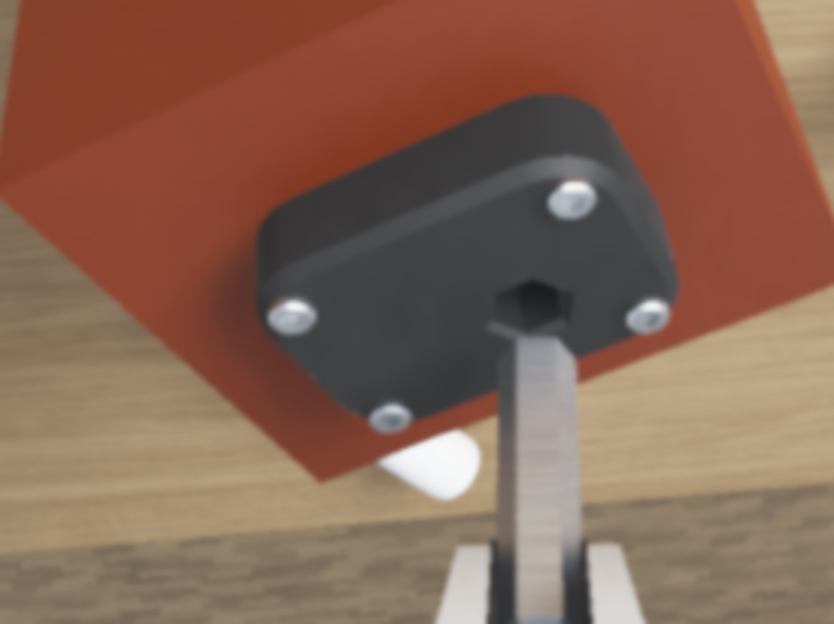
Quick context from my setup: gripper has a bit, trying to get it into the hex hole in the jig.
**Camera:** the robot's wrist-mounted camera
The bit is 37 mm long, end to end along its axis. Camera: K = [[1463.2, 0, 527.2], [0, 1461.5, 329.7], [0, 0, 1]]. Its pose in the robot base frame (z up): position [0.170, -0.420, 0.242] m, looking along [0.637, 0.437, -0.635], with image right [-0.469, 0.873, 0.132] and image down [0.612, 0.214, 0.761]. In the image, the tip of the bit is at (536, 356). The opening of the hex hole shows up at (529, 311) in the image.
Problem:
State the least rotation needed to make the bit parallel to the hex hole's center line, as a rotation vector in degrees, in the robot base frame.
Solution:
[-7, -2, 0]
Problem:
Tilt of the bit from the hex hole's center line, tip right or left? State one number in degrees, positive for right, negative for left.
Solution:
7
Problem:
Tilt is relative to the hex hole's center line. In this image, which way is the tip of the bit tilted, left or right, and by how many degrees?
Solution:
Right, 7 degrees
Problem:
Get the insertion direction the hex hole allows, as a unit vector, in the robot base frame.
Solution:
[0.00, 0.00, -1.00]
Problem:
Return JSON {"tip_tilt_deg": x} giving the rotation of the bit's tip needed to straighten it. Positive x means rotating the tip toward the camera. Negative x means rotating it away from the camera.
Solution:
{"tip_tilt_deg": 2}
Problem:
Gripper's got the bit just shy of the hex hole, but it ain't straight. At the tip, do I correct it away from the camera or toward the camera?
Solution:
Toward
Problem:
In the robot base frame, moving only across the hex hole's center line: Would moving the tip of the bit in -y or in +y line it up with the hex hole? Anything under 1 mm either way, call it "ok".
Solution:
ok
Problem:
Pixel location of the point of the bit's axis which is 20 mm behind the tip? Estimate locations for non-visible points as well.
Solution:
(538, 498)
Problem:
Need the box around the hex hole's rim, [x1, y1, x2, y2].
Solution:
[493, 285, 566, 336]
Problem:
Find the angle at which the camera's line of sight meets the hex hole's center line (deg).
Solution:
50
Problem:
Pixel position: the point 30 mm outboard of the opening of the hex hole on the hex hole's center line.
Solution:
(566, 523)
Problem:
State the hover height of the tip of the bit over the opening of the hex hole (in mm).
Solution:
7.2
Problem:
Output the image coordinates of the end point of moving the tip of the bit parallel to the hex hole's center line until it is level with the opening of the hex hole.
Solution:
(528, 310)
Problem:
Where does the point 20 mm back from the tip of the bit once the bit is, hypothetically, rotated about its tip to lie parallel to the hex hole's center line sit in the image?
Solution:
(561, 499)
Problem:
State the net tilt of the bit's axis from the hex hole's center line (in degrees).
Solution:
7
